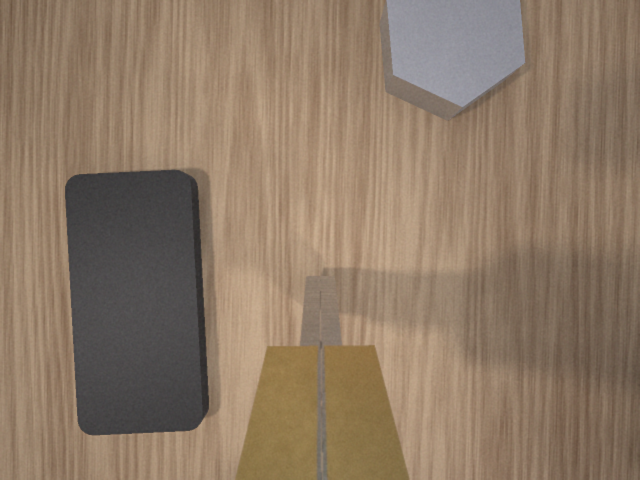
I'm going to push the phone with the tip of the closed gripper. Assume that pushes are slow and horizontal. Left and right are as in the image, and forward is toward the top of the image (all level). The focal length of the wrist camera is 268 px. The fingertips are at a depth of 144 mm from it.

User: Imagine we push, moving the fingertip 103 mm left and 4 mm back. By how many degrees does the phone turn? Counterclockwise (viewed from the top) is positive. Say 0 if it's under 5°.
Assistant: 0
